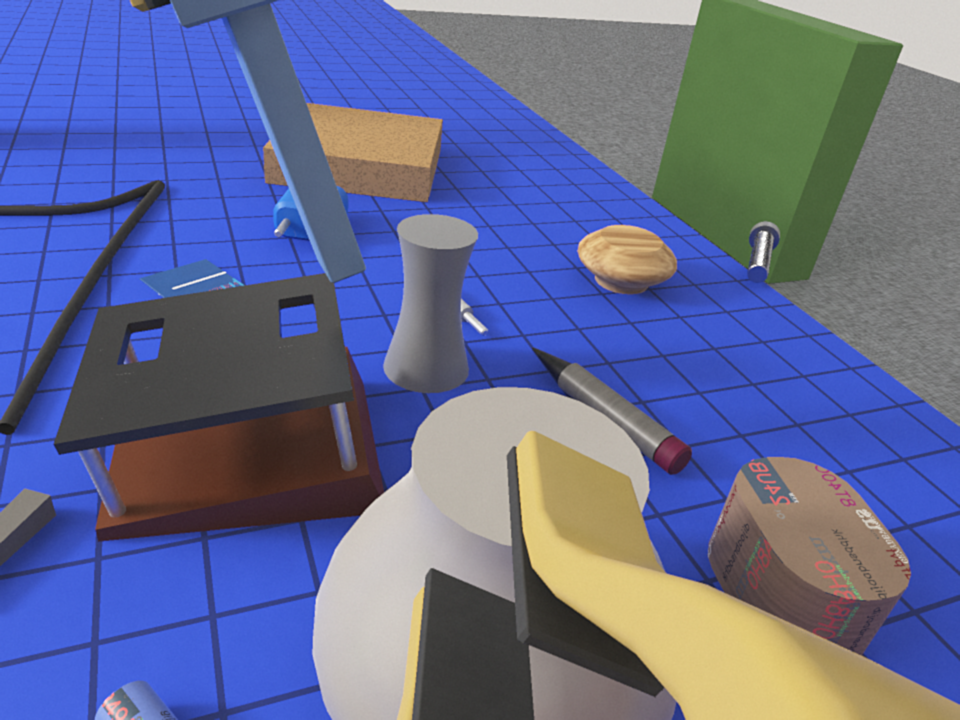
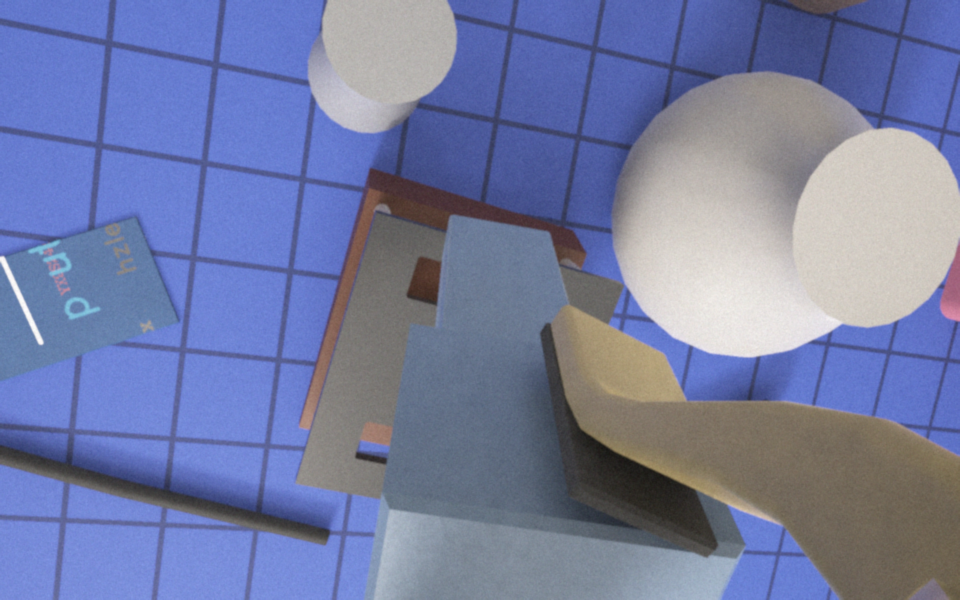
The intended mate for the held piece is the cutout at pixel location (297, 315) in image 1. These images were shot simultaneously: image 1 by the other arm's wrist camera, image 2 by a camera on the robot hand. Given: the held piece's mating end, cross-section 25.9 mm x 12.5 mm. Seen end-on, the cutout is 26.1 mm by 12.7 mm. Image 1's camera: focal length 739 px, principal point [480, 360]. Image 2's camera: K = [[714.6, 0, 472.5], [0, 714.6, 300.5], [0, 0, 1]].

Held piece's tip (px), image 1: [342, 266]
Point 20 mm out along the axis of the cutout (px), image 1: [286, 265]
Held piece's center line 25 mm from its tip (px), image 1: [316, 198]
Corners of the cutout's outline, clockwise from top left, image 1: [278, 299], [313, 293], [317, 331], [279, 338]
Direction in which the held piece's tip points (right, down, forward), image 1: [0.24, 0.83, 0.51]
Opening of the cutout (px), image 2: [455, 288]
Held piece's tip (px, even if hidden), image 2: [495, 244]
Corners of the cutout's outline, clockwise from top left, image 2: [418, 255], [505, 279], [491, 320], [405, 297]
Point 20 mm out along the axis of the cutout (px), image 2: [467, 311]
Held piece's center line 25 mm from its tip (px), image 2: [498, 285]
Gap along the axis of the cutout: 17.4 mm
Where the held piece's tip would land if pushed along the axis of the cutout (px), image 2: [482, 229]
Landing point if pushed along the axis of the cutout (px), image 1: [349, 309]
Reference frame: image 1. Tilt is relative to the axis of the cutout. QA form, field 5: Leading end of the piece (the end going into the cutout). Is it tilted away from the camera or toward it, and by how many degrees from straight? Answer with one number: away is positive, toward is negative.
-8°
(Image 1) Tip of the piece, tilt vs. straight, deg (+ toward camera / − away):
8°
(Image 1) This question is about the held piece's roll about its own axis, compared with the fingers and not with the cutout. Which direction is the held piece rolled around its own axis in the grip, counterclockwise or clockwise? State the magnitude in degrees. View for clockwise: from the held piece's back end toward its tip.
18° counterclockwise
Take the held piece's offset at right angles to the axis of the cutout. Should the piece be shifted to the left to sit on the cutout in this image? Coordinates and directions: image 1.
Yes
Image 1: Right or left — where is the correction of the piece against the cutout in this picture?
Left
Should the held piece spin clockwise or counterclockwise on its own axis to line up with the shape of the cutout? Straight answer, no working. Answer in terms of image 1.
Clockwise
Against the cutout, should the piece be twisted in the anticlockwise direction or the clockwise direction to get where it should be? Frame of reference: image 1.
clockwise
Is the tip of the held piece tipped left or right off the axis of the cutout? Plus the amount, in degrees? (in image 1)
10° right
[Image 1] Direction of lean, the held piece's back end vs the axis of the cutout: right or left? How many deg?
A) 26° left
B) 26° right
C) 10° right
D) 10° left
D
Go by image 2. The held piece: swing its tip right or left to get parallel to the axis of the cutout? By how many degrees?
10° left
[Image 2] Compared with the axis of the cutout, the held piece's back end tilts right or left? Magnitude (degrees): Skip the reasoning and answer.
10° left
